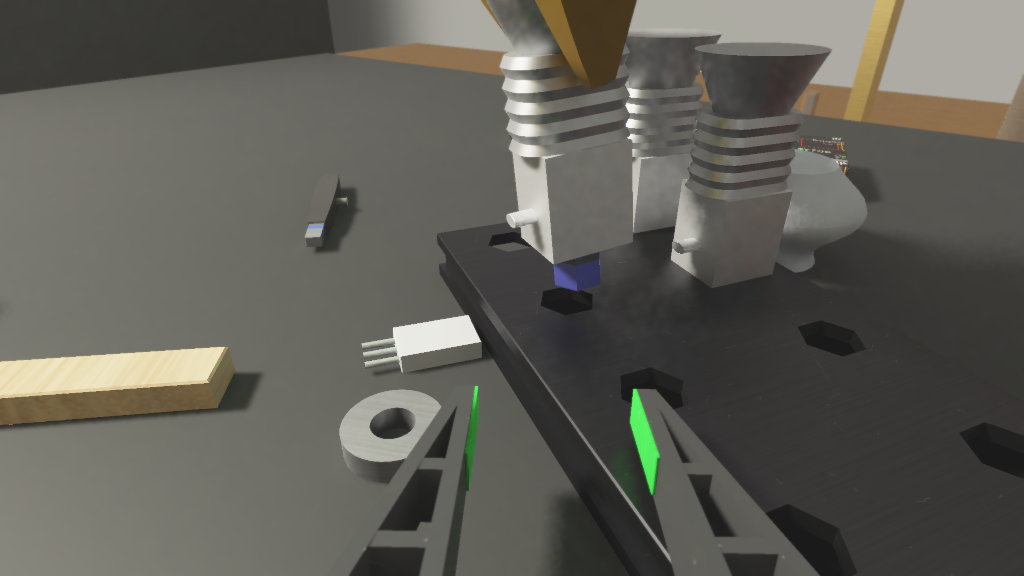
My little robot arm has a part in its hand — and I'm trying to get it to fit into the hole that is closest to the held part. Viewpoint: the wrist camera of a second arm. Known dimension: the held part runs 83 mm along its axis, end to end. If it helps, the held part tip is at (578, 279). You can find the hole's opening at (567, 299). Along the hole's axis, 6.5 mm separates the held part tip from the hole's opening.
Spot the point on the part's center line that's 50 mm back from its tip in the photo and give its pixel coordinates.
(568, 111)

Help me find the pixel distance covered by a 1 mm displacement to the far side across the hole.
1.6

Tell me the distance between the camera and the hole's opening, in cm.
17.7 cm

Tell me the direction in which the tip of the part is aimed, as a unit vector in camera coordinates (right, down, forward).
[0.10, 0.88, 0.47]

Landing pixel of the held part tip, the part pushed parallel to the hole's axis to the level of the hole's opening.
(577, 298)

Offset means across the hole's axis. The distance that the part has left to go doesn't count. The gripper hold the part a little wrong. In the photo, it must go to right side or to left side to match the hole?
Left side

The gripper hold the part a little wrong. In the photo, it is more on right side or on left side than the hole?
Right side

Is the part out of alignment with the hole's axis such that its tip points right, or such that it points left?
Right

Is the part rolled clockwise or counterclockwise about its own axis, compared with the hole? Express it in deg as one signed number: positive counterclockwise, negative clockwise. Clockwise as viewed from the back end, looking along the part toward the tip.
0
